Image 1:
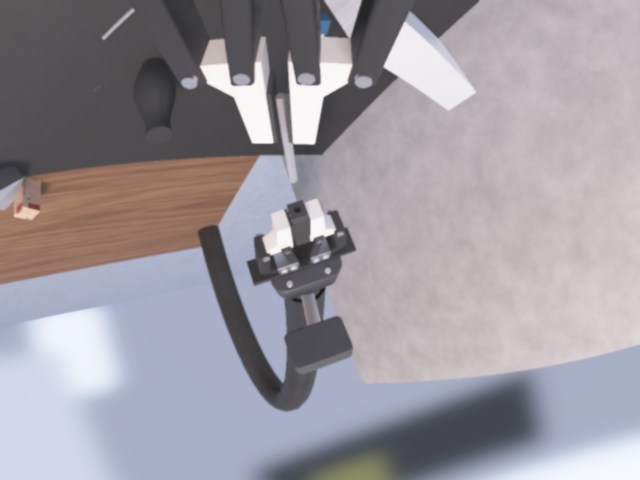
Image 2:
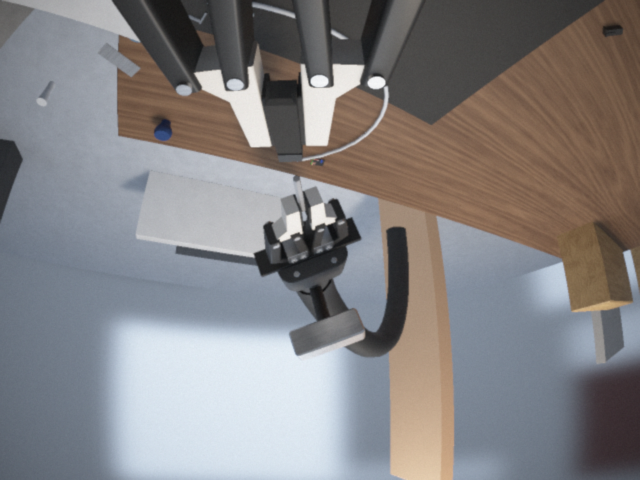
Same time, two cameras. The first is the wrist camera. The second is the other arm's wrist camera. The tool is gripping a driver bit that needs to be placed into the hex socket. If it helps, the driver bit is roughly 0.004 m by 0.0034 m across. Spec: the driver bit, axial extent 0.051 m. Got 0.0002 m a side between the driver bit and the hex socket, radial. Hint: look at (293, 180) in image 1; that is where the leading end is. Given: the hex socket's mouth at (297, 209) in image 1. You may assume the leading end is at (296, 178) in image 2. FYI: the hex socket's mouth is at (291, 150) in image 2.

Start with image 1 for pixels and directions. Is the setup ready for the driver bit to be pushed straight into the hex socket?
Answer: Yes. It's lined up and straight, so slide it straight in.

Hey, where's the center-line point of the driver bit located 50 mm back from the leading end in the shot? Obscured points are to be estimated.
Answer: (280, 98)

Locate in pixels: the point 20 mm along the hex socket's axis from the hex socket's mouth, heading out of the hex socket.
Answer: (294, 190)

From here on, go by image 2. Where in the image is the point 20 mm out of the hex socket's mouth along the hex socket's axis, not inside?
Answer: (294, 170)

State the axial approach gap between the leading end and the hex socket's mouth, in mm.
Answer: 29 mm

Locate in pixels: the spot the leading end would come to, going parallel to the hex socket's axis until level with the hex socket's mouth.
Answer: (291, 150)

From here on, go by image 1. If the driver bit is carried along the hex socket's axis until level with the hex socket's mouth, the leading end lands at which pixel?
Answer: (297, 209)

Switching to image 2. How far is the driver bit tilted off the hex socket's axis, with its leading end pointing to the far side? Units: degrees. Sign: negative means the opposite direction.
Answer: 0

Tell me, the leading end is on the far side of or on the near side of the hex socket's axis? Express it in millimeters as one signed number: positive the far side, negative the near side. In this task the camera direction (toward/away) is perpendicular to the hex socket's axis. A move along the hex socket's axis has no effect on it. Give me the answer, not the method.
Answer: 0
